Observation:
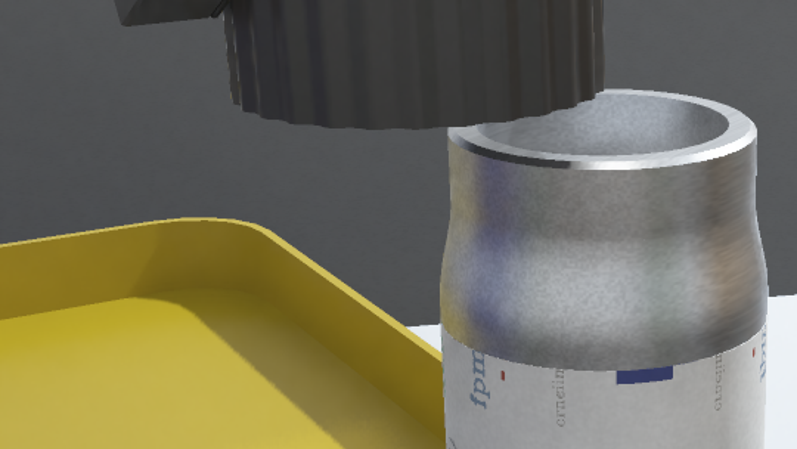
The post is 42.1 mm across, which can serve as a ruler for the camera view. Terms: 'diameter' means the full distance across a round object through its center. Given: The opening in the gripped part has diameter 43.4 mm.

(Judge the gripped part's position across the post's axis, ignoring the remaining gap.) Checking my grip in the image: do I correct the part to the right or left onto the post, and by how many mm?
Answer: Right, 24 mm

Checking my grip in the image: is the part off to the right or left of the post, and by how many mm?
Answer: Left, 24 mm

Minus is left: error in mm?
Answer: -24 mm

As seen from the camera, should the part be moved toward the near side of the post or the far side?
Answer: far
